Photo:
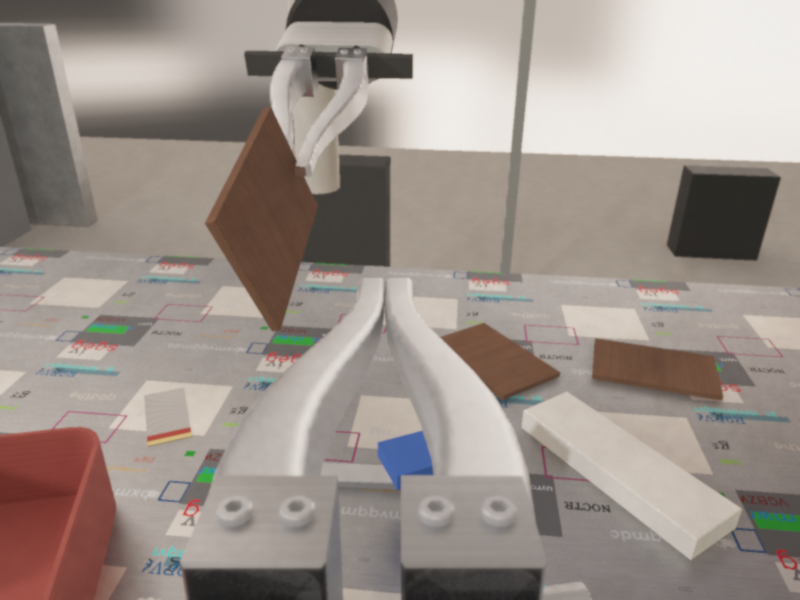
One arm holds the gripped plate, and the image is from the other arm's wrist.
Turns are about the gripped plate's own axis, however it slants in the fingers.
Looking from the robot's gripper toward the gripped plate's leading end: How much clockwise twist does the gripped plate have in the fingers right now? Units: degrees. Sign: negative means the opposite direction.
17
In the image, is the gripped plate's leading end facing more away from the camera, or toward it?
Toward
